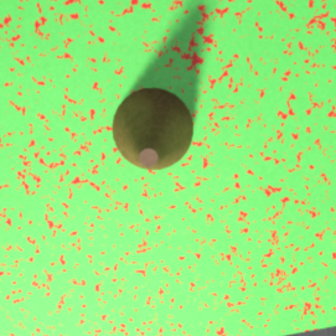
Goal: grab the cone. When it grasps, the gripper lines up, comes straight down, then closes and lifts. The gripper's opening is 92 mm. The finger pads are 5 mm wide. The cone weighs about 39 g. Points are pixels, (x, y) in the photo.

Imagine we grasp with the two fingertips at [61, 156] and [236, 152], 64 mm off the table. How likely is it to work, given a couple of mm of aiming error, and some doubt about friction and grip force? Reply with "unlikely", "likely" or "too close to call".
likely
